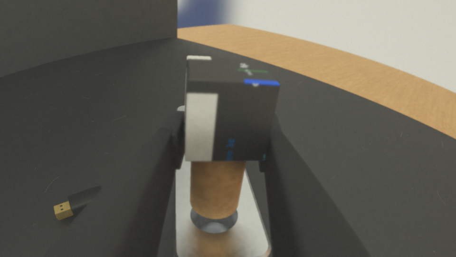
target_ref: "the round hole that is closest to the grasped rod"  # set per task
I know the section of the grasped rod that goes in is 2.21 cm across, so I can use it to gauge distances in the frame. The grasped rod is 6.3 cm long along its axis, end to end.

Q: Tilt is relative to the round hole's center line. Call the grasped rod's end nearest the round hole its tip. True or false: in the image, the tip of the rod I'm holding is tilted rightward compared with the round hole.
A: False
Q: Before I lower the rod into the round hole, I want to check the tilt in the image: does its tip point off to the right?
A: No
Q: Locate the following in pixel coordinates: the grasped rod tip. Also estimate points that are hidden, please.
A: (213, 202)
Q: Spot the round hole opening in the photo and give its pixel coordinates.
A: (214, 214)
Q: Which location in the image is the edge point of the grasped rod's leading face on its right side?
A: (234, 204)
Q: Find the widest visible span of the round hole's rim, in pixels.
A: 48 px
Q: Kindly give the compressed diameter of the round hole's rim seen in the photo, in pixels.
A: 36 px
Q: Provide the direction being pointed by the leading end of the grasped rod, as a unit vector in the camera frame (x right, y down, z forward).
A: [-0.10, 0.87, 0.49]
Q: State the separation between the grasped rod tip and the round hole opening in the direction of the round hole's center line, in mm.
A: 8.0 mm
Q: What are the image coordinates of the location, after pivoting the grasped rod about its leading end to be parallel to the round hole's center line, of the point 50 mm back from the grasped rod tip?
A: (217, 102)
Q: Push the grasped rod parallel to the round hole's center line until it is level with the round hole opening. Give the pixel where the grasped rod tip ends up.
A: (213, 214)
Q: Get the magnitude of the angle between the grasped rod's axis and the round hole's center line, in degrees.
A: 3°
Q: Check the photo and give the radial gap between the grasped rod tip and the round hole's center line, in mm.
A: 0.2 mm
